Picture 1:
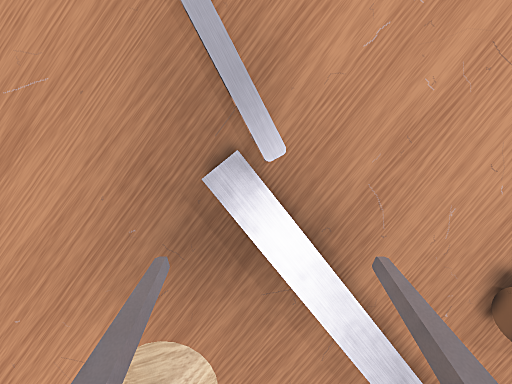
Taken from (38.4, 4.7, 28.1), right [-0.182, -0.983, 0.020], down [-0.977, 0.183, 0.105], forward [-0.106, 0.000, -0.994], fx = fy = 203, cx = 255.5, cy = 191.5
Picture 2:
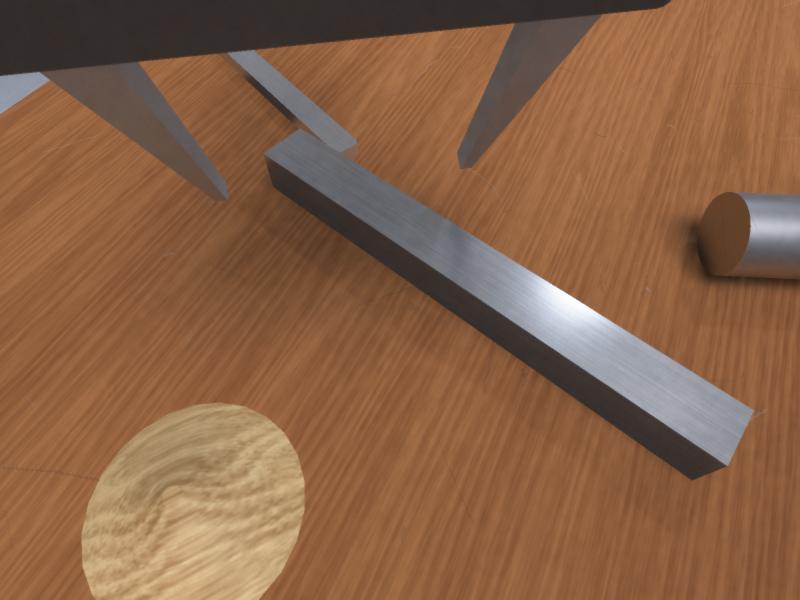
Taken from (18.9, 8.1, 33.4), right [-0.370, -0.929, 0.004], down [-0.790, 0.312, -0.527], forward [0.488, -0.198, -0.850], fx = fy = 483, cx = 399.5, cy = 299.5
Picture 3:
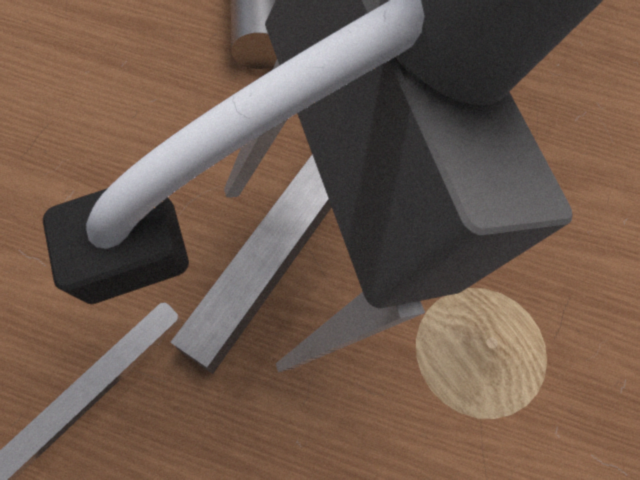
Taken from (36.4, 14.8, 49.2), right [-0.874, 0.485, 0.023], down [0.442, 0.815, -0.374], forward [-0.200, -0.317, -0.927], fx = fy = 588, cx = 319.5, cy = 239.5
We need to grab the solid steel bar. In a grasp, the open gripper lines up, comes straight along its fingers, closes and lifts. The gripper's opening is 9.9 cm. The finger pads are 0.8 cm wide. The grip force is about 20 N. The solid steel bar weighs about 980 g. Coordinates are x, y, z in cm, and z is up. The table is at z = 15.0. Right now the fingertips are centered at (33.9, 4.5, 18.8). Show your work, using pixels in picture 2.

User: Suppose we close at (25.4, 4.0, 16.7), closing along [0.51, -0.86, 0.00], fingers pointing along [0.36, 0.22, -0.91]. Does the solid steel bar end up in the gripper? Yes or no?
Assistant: Open fingertips: (347, 470) and (502, 277)
Their height above the table: 1.7 cm
Way in: a finger hits the solid steel bar at (521, 271).
Answer: No
